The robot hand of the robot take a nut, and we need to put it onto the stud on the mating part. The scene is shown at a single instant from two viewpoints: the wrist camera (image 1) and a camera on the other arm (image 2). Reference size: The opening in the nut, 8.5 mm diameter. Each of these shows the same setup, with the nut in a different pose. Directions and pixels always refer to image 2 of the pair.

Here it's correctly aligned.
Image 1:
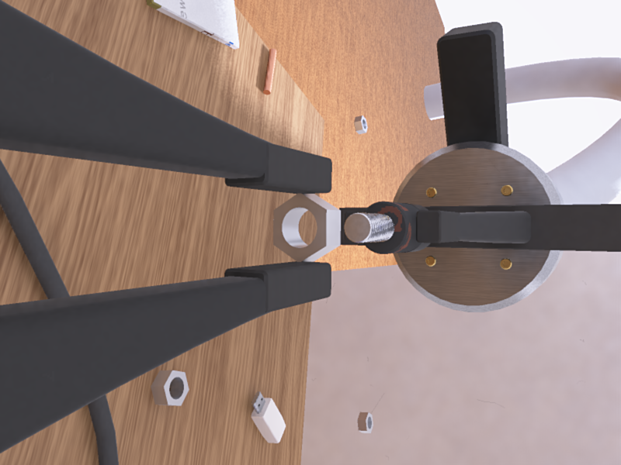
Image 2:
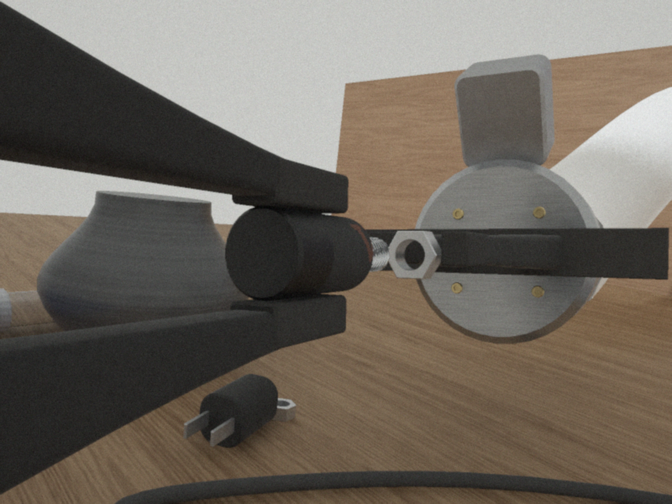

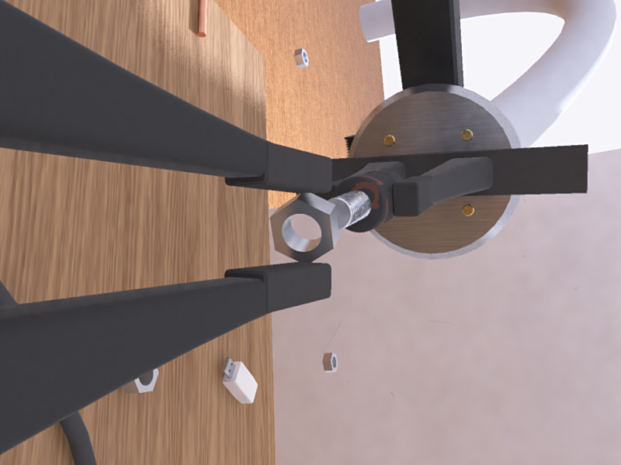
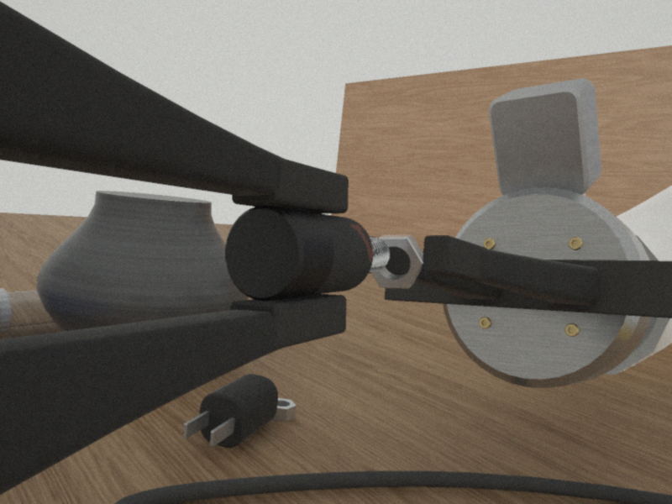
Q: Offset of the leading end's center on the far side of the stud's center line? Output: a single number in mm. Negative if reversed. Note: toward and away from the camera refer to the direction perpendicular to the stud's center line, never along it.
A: 0.1

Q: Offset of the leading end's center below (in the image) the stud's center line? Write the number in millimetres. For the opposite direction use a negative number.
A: 2.1

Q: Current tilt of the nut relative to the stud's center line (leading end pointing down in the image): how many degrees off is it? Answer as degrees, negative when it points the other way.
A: 8

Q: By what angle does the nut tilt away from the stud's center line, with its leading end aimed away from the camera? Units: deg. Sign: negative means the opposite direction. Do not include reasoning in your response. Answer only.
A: -11

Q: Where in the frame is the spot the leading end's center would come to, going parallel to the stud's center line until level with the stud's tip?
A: [374, 263]

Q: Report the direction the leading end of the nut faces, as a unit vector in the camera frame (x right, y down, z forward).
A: [-0.29, 0.14, -0.95]

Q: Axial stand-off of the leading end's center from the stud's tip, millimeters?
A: 11.8 mm

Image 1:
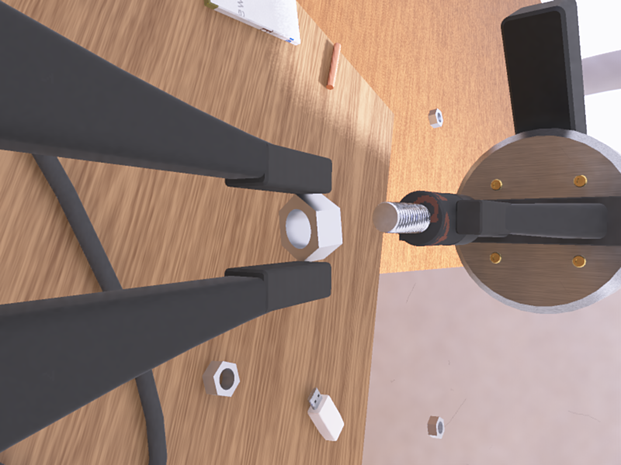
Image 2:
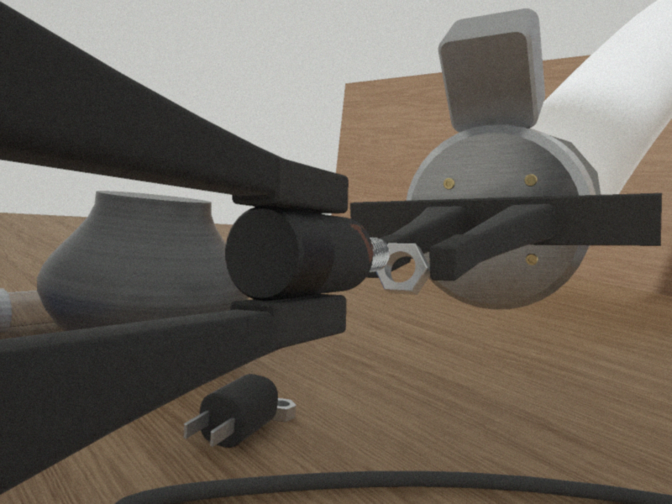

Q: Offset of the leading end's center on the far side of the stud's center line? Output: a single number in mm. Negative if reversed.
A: 2.2

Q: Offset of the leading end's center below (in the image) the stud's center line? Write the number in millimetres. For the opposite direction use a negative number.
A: 3.1

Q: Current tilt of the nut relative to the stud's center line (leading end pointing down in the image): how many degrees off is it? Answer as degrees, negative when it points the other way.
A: -11

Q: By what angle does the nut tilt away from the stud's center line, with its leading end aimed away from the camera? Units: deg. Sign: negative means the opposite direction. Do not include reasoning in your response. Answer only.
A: -7

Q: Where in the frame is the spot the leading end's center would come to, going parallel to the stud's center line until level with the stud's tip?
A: [366, 268]

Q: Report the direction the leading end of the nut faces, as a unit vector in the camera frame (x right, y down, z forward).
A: [-0.35, -0.20, -0.92]

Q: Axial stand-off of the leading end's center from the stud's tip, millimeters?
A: 20.9 mm
